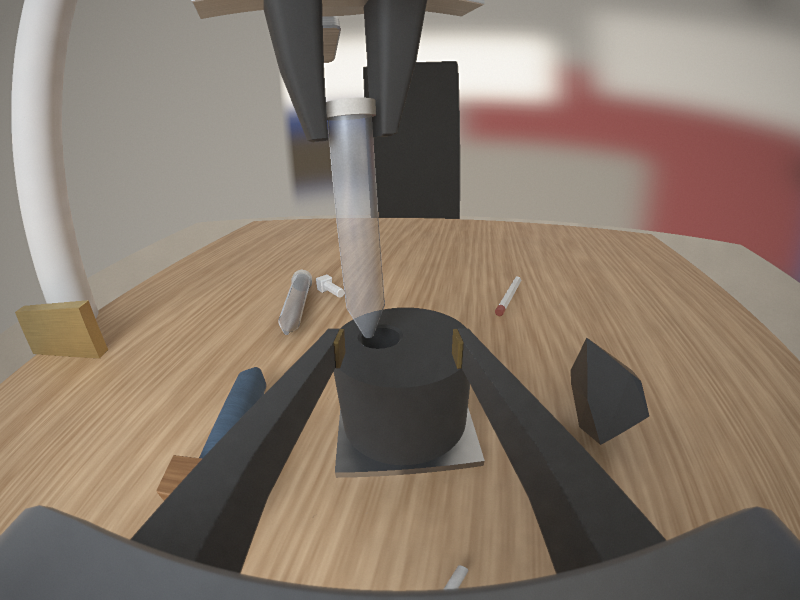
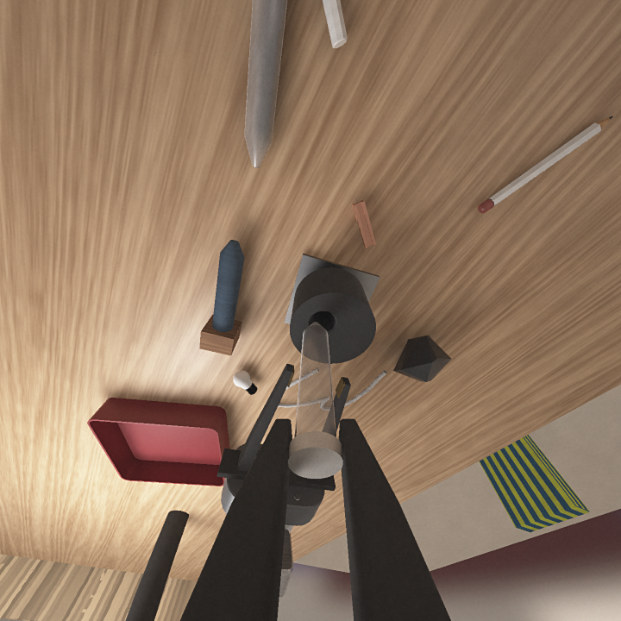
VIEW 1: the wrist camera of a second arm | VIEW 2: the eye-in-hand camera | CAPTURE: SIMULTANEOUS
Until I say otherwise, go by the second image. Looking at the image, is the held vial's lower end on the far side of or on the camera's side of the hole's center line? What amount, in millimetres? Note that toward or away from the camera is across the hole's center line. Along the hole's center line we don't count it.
far side, 0.1 mm
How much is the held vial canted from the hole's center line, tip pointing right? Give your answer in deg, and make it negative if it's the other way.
0
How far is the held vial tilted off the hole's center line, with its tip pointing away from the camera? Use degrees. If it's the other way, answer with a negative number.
+3
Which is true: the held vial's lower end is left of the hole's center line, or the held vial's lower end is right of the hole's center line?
left
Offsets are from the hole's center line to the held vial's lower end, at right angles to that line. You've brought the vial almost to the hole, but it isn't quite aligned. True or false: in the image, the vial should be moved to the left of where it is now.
False
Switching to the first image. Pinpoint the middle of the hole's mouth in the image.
[380, 336]
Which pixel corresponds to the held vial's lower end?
[368, 335]
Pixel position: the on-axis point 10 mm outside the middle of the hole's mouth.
[378, 318]
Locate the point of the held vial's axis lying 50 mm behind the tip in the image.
[358, 234]
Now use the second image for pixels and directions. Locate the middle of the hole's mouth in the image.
[322, 322]
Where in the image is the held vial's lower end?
[315, 324]
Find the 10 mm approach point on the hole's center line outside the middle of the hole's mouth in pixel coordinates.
[323, 330]
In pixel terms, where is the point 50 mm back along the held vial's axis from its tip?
[315, 367]
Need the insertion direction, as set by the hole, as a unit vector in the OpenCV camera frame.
[0.00, -0.54, 0.84]
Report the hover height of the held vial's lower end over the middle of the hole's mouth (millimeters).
1.7 mm
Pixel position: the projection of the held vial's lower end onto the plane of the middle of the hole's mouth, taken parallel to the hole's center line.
[315, 323]
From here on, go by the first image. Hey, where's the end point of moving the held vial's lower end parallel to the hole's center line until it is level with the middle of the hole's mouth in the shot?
[369, 338]
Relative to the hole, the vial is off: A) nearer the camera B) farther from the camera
A
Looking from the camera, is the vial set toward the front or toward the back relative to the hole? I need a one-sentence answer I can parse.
It is set toward the front.
